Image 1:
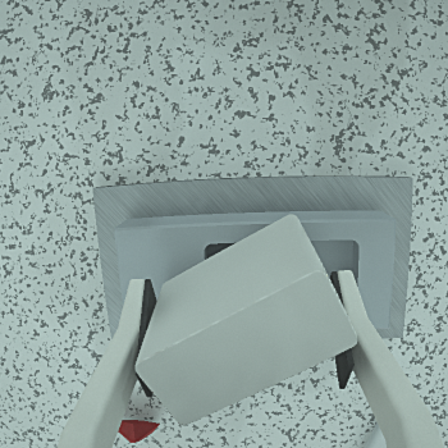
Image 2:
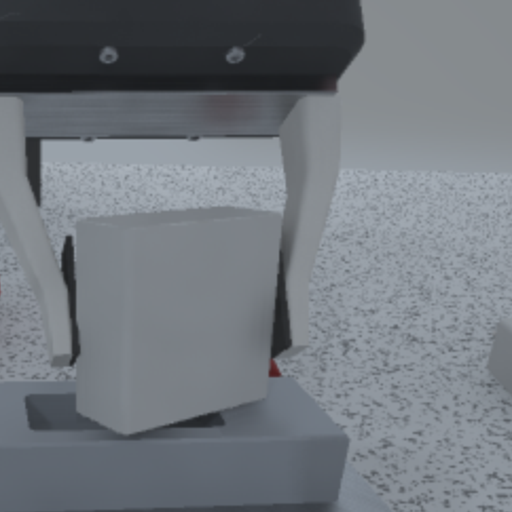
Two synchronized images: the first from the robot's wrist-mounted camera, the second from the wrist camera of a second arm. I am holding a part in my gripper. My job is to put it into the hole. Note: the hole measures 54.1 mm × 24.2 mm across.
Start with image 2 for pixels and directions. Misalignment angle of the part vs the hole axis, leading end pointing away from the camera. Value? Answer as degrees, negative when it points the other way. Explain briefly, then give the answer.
If it were straight, the part would be seen about 66° from end-on
It's seen about 71° from end-on
Its back end leans 71 - 66 = 5° away from the camera, so its leading end points toward the camera
So: -5

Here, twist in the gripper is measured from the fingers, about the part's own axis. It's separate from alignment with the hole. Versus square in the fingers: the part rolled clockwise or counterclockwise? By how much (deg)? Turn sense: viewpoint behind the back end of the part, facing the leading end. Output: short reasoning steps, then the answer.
Across its leading end, its midline runs from [97, 423] to [241, 387]
Square in the fingers, that would run from [79, 408] to [264, 400]
So it's rolled about 27° counterclockwise
So: counterclockwise, 27°

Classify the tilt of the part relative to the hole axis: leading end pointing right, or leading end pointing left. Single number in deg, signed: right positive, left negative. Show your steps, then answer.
Leading end at [173, 404]
50 mm back along its center line: [181, 223]
If it were straight, that would be at [190, 226]
The difference has a component of 8.7 px left
At about 3.92 px/mm, that's 8.7 / 3.92 = 2.2 mm
Its back end leans asin(2.2 / 50) = 3° that way, so its leading end points right
So: 3

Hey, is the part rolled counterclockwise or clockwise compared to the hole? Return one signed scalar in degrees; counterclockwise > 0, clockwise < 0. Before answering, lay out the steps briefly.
Across its leading end, its midline runs from [97, 423] to [241, 387]
Matched to the hole, that would run from [79, 408] to [264, 400]
So it's rolled about 27° counterclockwise
So: 27

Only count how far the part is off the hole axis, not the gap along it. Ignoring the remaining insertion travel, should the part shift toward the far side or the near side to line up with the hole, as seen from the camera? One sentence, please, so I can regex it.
It should shift toward the near side.

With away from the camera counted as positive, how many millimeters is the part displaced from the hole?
3.0 mm

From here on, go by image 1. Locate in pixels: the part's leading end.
[241, 276]

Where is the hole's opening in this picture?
[282, 275]

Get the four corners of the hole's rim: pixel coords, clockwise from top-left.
[203, 244], [359, 239], [356, 305], [207, 309]

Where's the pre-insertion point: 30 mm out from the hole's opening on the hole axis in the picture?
[290, 304]

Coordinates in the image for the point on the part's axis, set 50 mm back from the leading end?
[245, 351]

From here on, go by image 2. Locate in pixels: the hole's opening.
[122, 409]

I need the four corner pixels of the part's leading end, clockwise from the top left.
[72, 410], [213, 377], [270, 397], [124, 436]

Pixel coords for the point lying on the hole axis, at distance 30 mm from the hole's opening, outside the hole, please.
[129, 308]

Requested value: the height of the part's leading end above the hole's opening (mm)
1.7 mm

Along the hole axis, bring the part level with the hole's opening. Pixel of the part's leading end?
[172, 409]

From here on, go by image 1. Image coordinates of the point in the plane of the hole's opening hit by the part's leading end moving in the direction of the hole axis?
[241, 275]

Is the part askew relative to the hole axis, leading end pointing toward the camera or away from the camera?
toward

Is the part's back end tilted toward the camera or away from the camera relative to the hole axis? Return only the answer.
away
